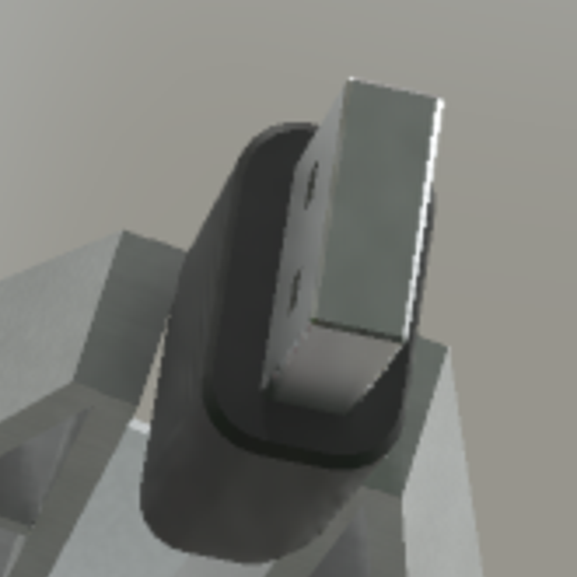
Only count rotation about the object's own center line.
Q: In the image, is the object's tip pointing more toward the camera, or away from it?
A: Toward
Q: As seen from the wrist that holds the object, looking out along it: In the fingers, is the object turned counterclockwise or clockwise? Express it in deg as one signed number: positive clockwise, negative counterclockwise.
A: +8
